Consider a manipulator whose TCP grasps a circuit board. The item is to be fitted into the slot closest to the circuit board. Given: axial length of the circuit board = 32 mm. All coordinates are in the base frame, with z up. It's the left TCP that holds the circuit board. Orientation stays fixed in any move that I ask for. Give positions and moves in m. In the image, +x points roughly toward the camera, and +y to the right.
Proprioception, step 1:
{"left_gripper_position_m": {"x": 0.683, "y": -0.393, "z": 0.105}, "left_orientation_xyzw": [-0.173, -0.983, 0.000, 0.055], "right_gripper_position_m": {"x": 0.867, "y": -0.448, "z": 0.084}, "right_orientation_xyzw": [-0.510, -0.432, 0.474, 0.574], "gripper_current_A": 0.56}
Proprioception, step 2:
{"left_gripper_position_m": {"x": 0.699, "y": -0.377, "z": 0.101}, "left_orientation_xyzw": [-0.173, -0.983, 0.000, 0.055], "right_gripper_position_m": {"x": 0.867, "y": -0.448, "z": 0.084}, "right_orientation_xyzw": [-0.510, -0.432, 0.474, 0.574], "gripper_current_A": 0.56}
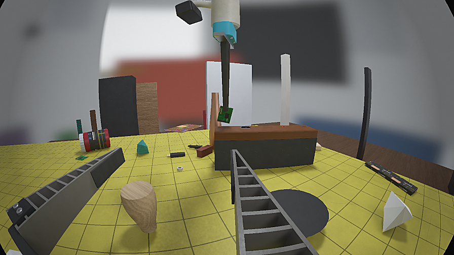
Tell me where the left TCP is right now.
{"x": 0.699, "y": -0.377, "z": 0.101}
